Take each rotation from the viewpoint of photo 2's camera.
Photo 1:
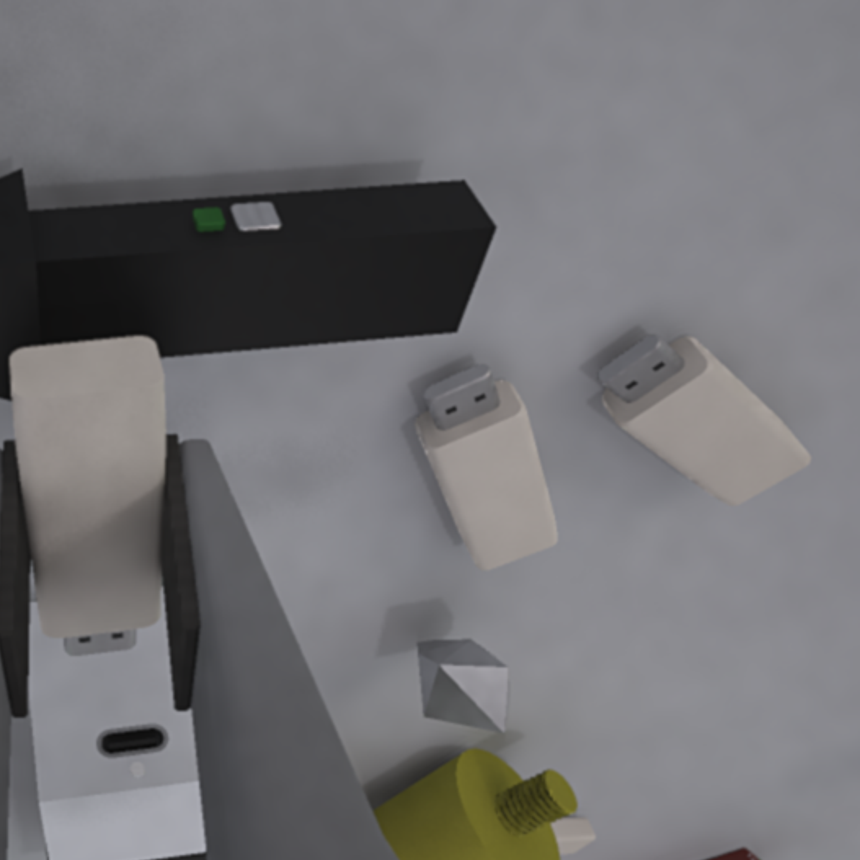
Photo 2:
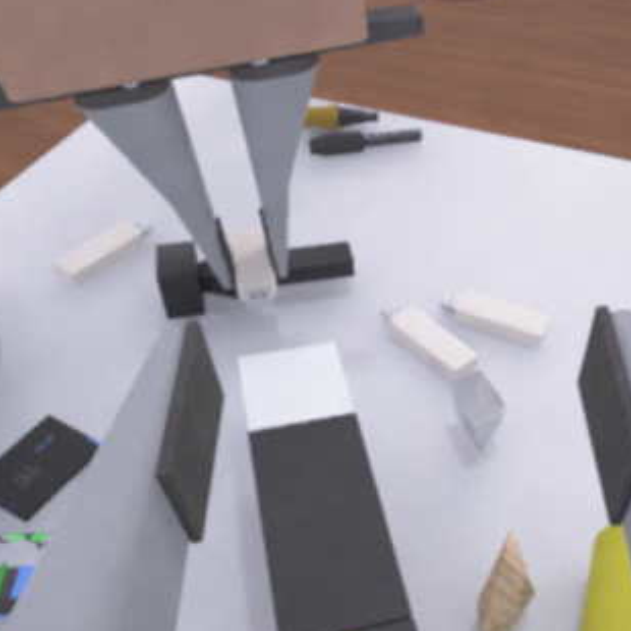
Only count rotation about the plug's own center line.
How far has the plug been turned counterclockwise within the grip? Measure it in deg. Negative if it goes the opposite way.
-5
